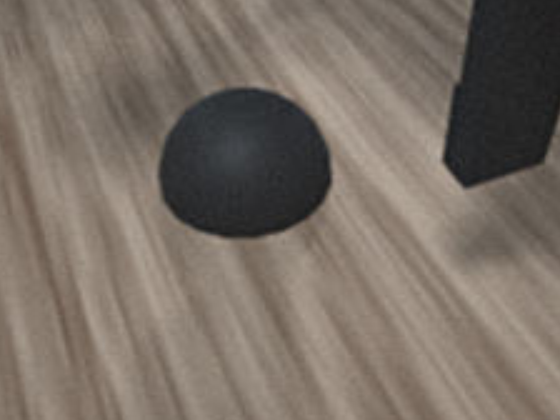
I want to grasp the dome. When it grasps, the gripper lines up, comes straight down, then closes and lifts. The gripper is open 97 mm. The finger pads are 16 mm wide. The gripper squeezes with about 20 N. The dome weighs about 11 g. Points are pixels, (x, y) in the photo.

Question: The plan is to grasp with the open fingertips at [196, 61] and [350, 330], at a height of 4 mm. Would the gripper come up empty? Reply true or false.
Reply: false
